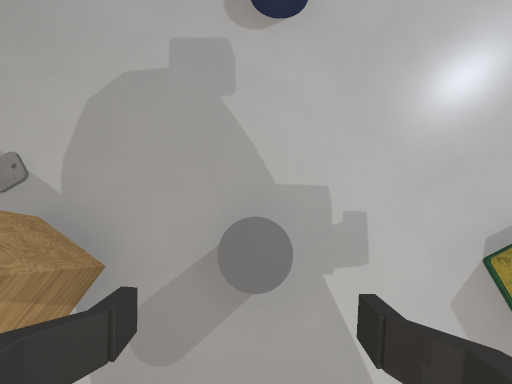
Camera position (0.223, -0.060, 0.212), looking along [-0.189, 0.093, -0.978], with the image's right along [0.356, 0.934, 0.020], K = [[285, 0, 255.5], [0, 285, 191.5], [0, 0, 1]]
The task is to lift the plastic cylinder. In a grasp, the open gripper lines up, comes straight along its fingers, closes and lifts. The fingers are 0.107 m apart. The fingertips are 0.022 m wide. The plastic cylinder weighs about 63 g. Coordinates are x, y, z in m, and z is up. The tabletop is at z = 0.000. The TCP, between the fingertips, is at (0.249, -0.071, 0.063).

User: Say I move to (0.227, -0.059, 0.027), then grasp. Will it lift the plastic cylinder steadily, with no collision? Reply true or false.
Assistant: true

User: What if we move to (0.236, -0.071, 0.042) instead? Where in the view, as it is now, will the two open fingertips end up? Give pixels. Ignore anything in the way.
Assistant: (146, 279) and (334, 285)

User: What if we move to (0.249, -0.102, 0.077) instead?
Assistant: (55, 343) and (305, 349)

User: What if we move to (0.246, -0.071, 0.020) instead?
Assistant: (162, 291) and (330, 296)

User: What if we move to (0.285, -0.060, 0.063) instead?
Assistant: (184, 377) and (412, 383)
